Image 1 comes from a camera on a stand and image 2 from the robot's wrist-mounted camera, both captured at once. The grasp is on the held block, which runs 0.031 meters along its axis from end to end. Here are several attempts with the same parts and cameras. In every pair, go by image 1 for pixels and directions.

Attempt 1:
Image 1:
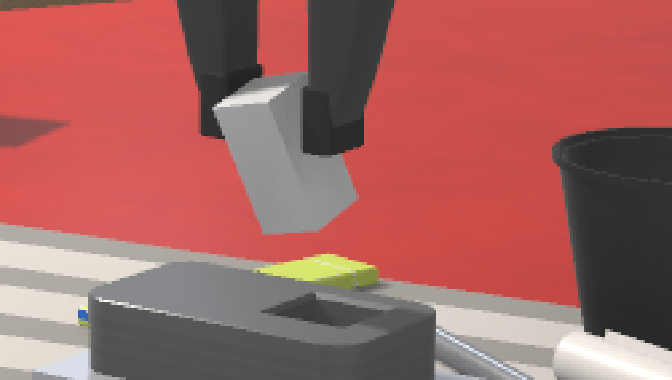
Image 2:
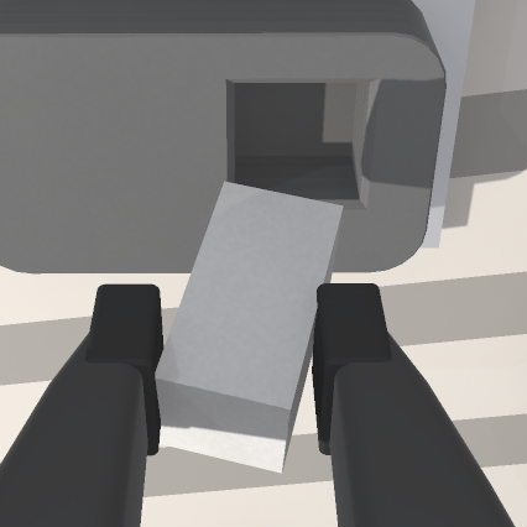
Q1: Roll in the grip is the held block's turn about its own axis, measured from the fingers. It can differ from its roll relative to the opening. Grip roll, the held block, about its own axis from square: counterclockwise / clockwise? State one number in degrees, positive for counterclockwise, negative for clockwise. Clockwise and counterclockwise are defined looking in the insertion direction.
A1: -2

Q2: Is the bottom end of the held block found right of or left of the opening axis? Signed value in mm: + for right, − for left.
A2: -4.0
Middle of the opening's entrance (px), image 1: [328, 309]

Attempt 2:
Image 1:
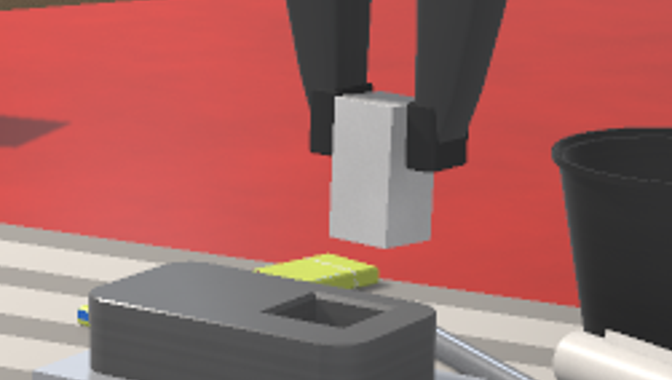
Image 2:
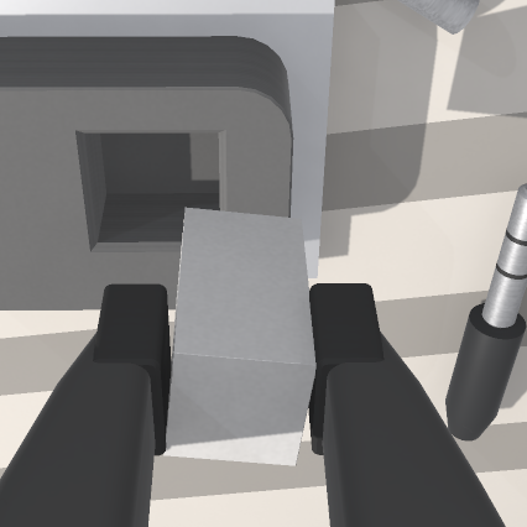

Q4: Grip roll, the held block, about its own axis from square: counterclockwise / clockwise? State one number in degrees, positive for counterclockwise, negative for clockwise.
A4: -7

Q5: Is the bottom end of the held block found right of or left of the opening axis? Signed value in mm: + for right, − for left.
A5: 10.8
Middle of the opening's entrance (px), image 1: [328, 309]

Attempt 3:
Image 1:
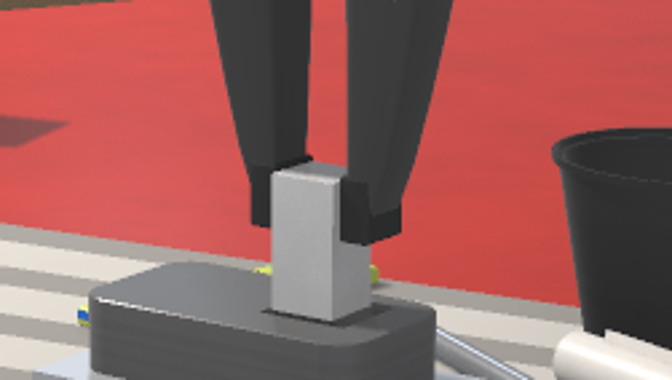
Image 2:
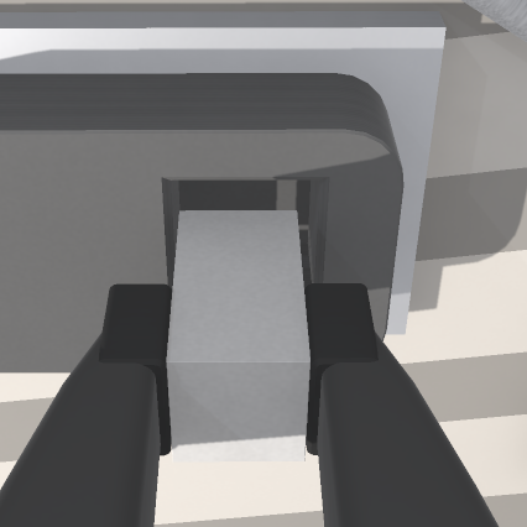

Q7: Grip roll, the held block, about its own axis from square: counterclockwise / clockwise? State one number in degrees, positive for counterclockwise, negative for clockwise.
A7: 0

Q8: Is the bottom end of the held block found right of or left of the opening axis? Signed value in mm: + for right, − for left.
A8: -1.7
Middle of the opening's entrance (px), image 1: [328, 309]

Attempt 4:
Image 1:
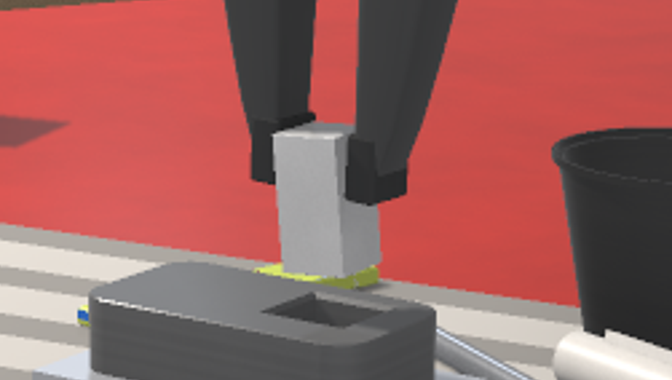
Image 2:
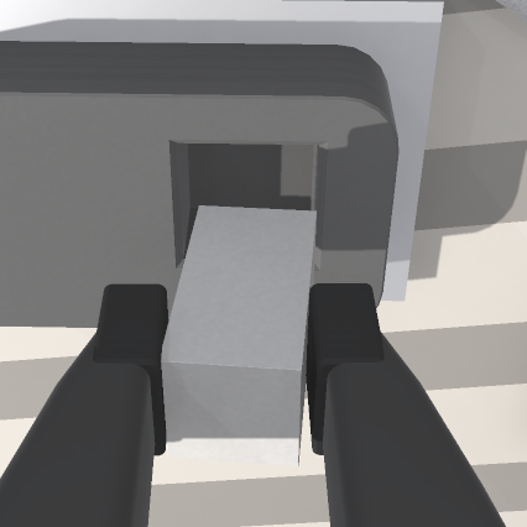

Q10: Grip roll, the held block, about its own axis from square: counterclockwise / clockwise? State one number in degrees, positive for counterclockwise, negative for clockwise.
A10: 1

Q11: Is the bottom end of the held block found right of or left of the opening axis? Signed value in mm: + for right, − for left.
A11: 0.7
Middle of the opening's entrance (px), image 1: [328, 309]

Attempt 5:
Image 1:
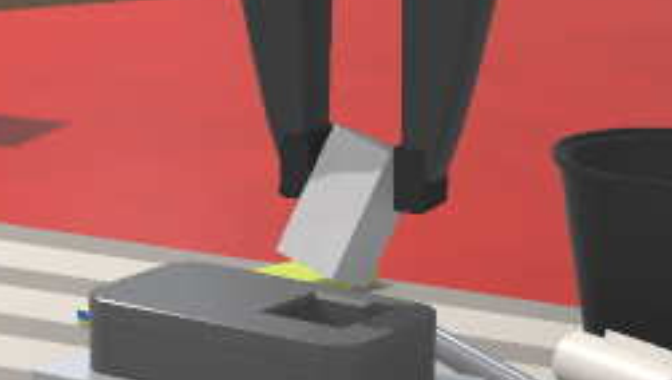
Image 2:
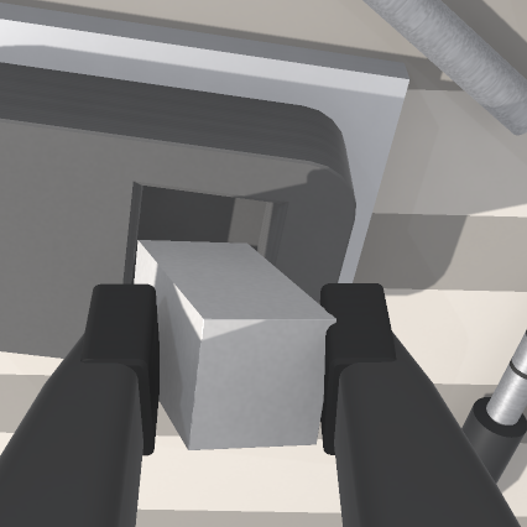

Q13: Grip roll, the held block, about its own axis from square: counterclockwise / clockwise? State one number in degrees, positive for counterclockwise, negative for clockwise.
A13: -7

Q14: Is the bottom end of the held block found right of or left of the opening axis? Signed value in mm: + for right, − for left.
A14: -1.7
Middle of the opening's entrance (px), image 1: [328, 309]

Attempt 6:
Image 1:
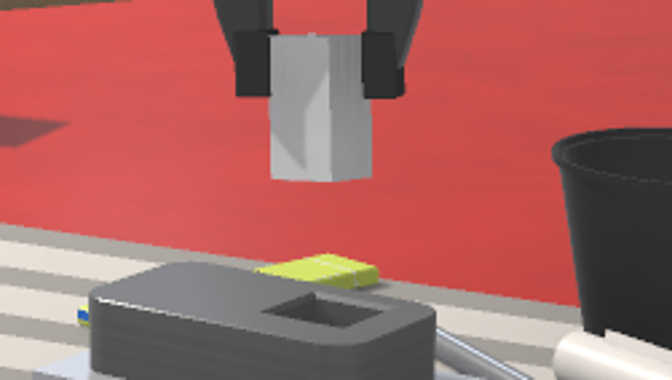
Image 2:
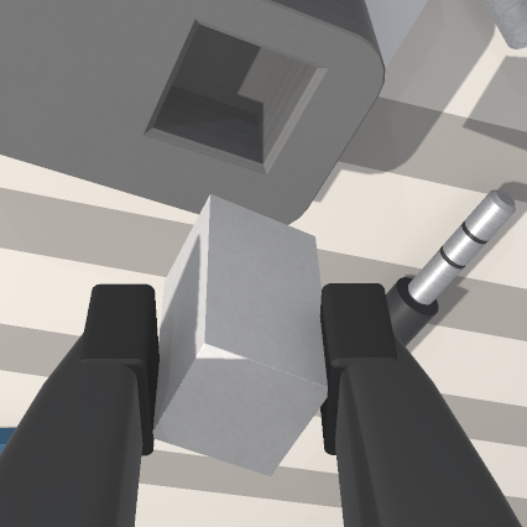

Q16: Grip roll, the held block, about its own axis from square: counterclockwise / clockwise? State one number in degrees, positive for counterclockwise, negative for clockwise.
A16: -25

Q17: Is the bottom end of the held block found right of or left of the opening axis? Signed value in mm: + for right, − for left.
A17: -1.8
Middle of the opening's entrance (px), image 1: [328, 309]
